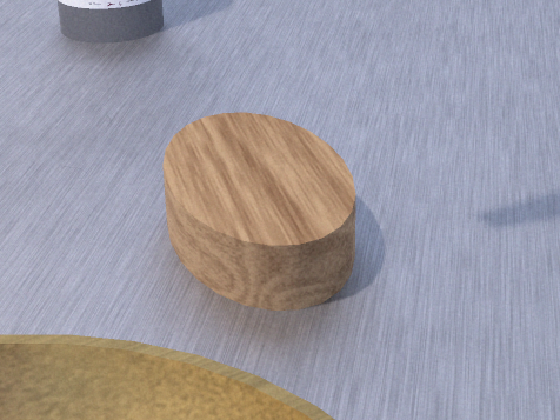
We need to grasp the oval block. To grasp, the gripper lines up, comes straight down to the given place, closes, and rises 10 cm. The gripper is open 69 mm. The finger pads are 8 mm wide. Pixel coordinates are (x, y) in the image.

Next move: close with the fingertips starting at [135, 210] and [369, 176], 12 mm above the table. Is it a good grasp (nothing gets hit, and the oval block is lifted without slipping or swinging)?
Yes.
